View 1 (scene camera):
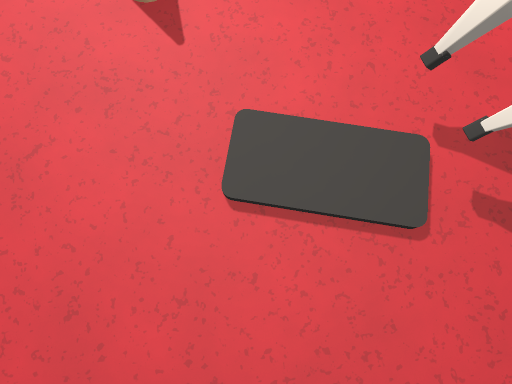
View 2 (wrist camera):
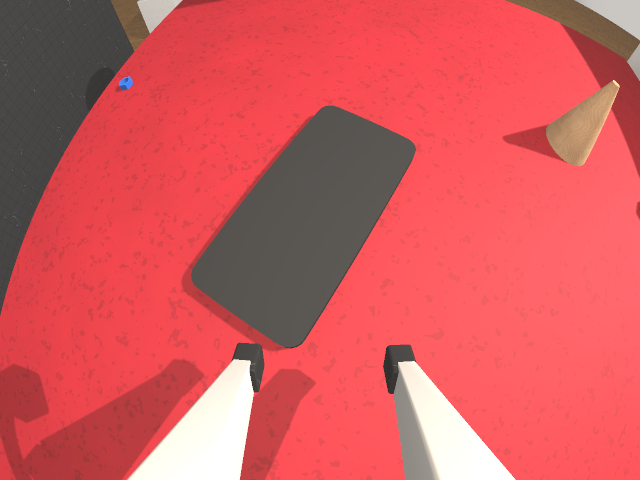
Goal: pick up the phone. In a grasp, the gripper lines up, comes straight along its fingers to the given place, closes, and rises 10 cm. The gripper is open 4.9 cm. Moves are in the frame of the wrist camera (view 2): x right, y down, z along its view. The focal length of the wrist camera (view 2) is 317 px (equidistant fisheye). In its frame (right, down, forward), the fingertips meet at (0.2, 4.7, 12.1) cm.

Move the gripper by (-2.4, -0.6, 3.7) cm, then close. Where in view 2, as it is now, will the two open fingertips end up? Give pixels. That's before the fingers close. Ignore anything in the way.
(230, 318) and (324, 321)

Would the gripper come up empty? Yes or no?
Yes

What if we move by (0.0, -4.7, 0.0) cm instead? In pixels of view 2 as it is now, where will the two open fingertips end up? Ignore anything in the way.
(261, 239) and (387, 240)

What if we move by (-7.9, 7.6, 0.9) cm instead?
(139, 456) and (218, 474)

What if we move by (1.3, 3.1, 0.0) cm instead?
(297, 420) and (409, 418)

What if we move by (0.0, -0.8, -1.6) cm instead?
(255, 349) and (394, 350)

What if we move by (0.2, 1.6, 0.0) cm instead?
(271, 391) and (387, 391)

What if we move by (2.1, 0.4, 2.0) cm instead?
(315, 349) and (418, 347)

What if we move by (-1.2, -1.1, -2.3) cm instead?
(217, 347) and (364, 352)
